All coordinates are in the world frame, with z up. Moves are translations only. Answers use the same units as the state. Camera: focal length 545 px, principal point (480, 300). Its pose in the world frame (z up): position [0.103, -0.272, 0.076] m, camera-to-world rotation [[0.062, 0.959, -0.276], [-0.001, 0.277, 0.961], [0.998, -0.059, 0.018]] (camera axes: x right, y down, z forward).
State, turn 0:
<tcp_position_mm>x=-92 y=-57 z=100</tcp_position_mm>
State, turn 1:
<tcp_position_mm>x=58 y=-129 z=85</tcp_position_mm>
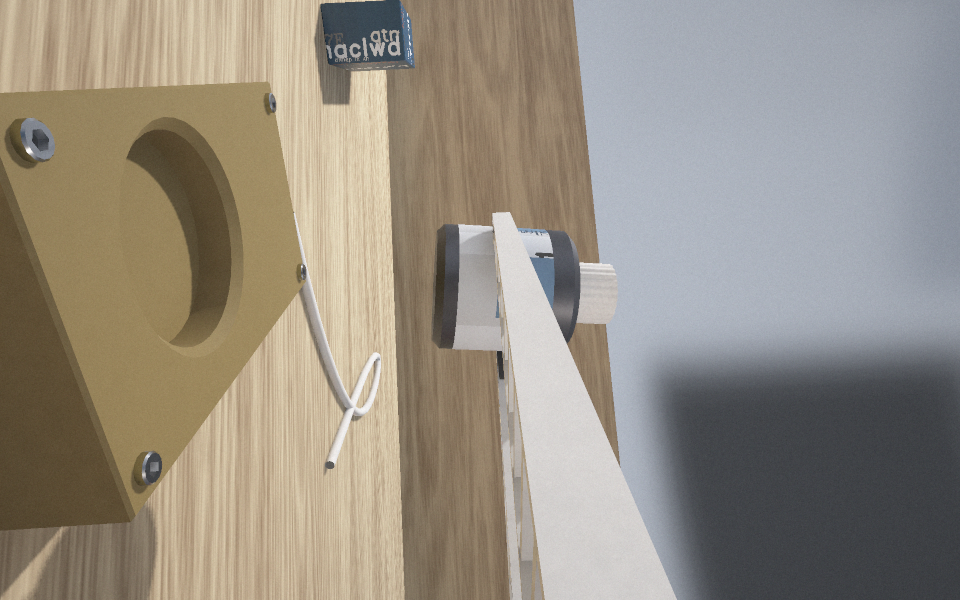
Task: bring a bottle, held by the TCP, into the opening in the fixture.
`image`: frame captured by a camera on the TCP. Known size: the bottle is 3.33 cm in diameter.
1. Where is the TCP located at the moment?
x=58 y=-129 z=85
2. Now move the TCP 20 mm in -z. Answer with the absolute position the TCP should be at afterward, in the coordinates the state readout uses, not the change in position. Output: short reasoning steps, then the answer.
Now at x=58 y=-129 z=85
Move by x=0 y=0 z=-20
x: 58 + 0 = 58
y: -129 + 0 = -129
z: 85 - 20 = 65
Final answer: x=58 y=-129 z=65
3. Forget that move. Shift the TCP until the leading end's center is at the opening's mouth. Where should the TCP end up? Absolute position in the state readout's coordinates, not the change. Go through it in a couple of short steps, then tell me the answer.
Now at x=58 y=-129 z=85
Move by x=1 y=-41 z=-43
x: 58 + 1 = 59
y: -129 - 41 = -170
z: 85 - 43 = 42
Final answer: x=59 y=-170 z=42
